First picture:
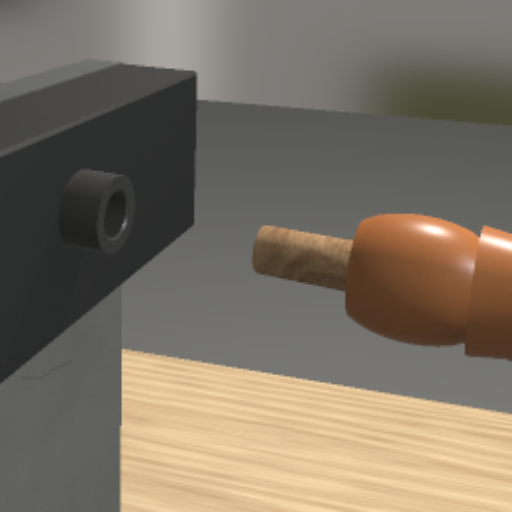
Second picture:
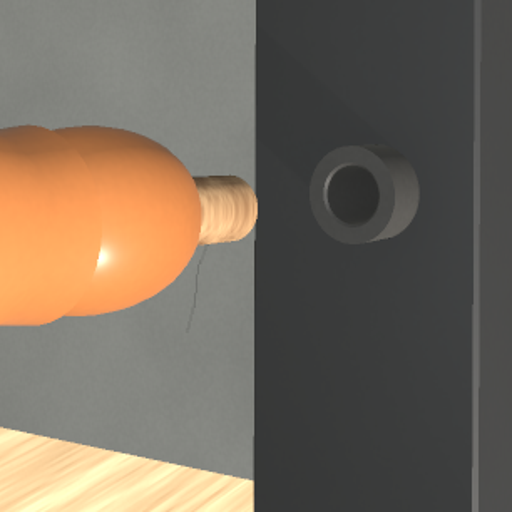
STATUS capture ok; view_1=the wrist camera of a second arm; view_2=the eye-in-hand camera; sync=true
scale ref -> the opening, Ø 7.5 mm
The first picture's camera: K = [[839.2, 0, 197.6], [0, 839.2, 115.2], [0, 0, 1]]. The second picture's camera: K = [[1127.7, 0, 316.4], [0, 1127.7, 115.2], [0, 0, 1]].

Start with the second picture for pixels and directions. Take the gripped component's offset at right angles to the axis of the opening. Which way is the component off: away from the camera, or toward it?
away
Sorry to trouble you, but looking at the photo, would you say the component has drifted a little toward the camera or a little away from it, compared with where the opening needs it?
away
